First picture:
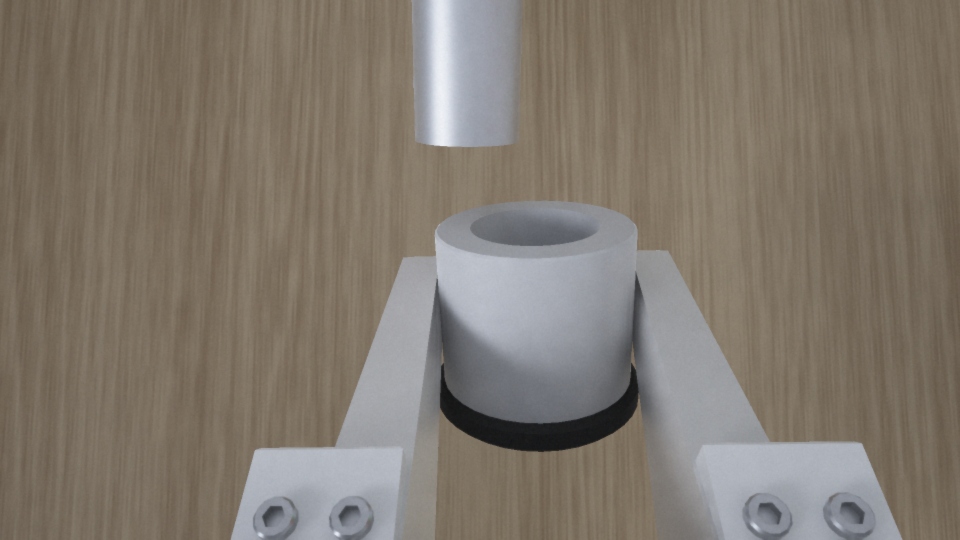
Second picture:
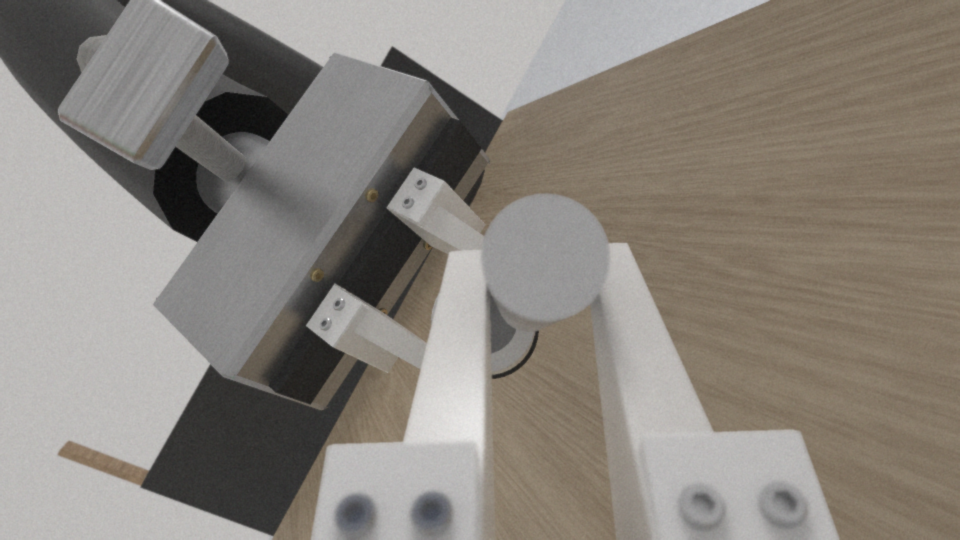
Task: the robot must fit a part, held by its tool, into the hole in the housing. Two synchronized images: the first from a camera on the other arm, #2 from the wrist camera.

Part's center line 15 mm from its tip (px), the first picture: (467,46)
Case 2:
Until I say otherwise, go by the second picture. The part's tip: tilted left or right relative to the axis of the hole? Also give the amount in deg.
Left, 1°
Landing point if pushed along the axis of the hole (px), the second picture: (528,306)
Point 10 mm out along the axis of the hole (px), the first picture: (533,163)
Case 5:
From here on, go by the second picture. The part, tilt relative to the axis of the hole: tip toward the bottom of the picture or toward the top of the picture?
Up
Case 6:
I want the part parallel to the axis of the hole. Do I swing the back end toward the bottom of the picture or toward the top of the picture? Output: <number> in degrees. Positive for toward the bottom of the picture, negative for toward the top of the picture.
-4
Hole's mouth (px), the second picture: (483,320)
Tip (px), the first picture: (466,140)
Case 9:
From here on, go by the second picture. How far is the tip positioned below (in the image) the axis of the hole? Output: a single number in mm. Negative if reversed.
-4.1
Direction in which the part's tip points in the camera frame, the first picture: [-0.01, 0.95, 0.31]
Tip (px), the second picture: (528,301)
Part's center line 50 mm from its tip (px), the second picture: (534,285)
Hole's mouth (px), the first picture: (534,225)
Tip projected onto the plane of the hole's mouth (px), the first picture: (470,212)
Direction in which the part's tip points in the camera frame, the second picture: [0.05, 0.11, 0.99]
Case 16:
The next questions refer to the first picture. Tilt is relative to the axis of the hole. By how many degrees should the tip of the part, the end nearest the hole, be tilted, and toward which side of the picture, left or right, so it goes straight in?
3° to the right
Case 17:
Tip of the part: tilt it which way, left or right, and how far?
3° to the right
